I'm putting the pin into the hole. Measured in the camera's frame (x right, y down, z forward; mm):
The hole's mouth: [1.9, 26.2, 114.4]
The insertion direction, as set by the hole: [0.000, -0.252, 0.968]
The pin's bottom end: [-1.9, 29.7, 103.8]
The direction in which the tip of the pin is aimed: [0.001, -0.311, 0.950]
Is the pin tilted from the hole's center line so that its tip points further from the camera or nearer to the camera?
nearer
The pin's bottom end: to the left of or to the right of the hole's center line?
left
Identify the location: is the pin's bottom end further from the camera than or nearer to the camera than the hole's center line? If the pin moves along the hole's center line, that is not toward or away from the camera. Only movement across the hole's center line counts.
further
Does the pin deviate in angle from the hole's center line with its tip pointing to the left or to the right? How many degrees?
0 deg
